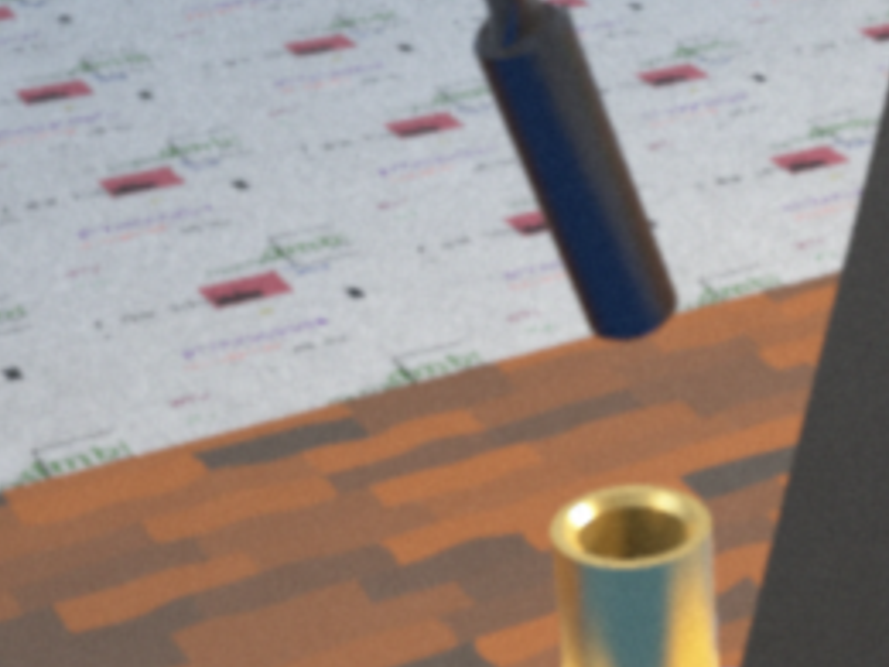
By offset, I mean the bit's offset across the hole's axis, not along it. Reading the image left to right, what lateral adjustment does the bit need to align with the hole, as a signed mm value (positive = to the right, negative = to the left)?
-2 mm
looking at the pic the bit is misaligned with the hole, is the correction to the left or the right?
to the left
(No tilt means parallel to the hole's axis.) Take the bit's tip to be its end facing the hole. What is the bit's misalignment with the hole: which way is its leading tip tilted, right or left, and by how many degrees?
Right, 15 degrees
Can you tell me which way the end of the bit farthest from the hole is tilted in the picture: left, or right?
Left
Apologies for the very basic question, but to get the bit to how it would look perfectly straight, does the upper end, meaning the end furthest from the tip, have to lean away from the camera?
Yes
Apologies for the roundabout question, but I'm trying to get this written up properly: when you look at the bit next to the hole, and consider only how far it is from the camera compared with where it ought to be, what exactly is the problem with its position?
It's too close to the camera
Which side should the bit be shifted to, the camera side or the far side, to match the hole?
The far side, 8 mm.
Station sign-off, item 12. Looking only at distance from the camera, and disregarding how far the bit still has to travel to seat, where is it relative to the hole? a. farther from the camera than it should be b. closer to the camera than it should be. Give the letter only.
b
